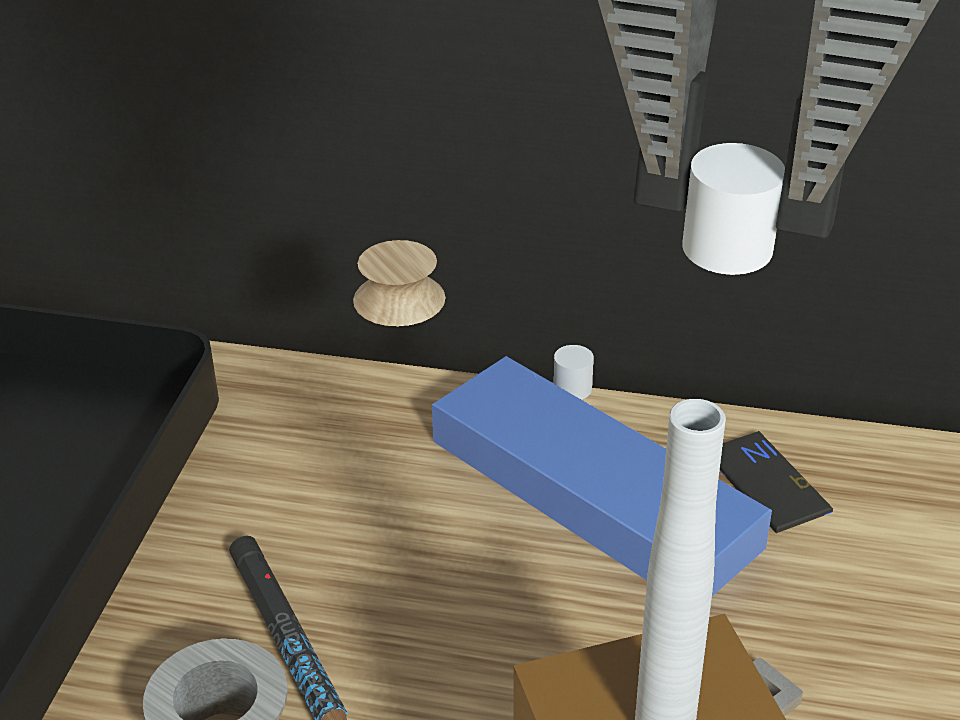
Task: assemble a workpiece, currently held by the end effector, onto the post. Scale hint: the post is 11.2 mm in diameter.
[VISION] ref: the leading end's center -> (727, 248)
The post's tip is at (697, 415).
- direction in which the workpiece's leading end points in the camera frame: [0.00, 0.76, 0.65]
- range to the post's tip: 29.6 cm
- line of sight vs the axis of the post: 50.1 degrees
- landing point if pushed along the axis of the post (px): (708, 417)
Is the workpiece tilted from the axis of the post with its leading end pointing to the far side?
yes
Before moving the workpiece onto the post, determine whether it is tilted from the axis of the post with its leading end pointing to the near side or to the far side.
far side
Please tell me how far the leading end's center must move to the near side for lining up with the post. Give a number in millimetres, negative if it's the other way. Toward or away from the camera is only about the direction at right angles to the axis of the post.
-0.2
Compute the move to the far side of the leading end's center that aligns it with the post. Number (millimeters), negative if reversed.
0.2
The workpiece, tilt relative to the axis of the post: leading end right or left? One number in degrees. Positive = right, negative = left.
-1.2
